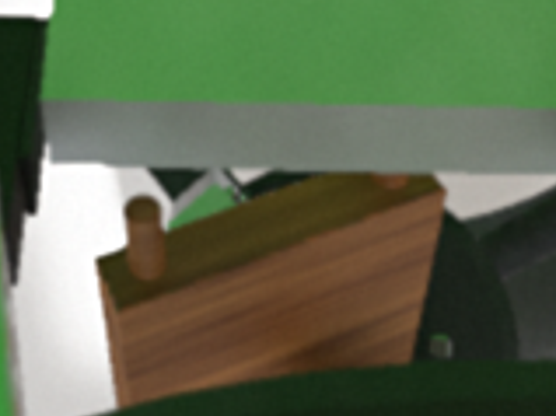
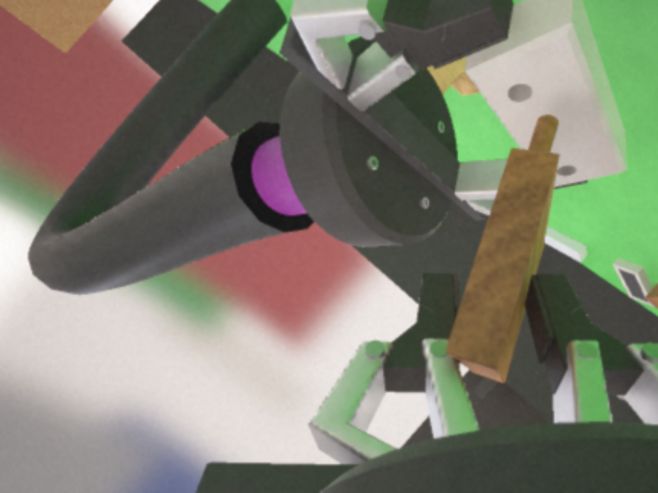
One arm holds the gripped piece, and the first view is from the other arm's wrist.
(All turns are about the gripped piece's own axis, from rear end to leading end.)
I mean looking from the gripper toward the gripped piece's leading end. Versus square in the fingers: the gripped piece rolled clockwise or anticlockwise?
Anticlockwise
